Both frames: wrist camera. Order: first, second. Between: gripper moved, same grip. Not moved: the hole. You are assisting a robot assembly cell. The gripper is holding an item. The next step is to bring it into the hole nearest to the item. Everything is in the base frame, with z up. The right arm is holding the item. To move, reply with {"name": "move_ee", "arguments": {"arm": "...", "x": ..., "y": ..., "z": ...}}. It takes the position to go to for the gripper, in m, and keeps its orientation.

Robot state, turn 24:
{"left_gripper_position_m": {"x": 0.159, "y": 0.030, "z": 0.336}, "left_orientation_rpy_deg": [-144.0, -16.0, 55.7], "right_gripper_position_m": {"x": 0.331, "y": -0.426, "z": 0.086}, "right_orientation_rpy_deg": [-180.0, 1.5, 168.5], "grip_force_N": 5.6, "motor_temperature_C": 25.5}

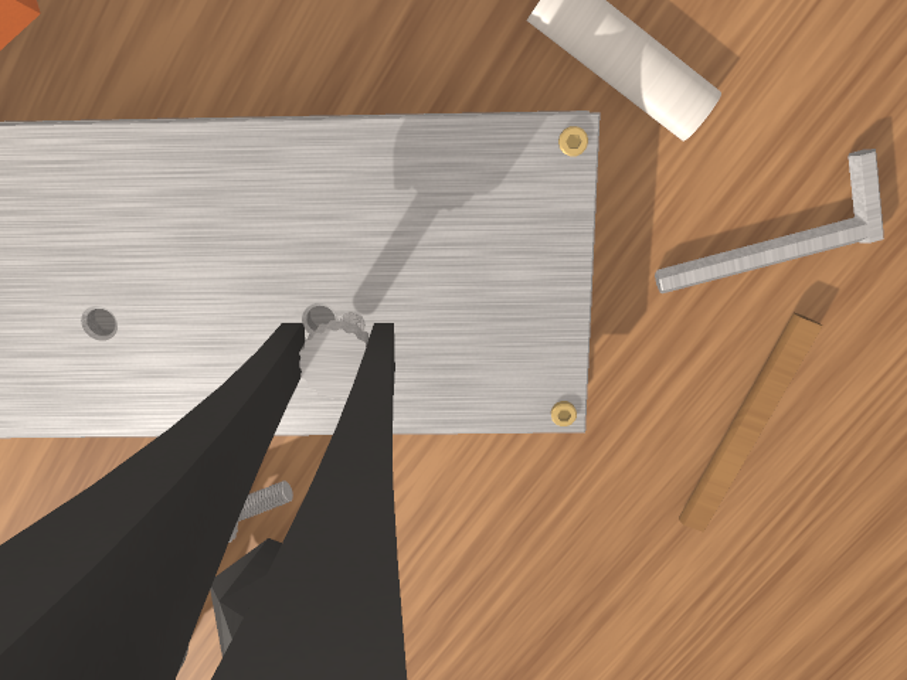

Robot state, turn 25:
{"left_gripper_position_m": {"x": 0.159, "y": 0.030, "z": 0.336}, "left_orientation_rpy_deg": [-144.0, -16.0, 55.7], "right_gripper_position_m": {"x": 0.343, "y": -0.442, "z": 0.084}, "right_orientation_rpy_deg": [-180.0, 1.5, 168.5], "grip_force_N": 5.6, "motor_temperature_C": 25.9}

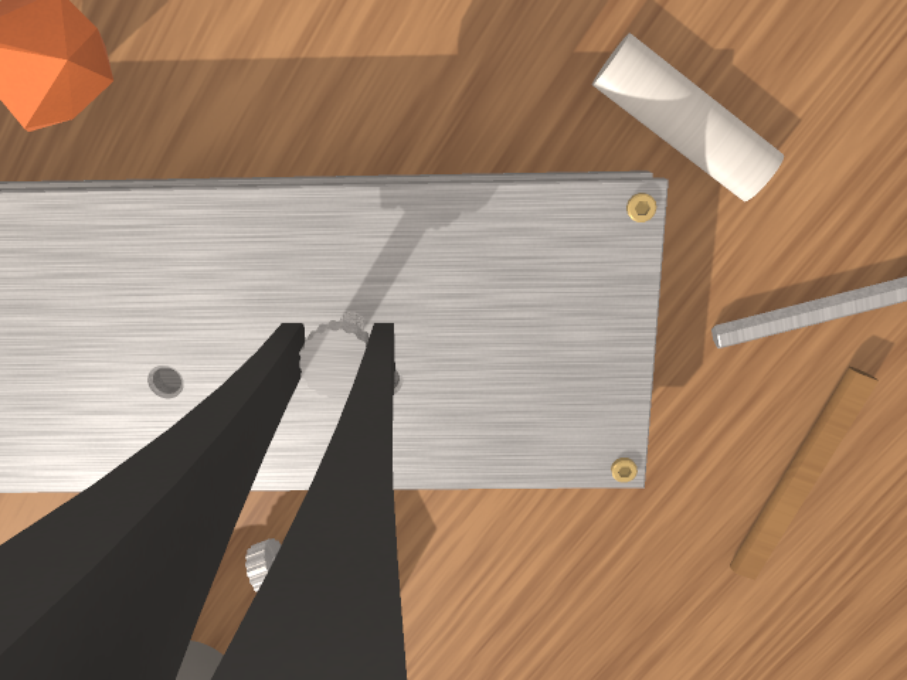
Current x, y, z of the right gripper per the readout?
{"x": 0.343, "y": -0.442, "z": 0.084}
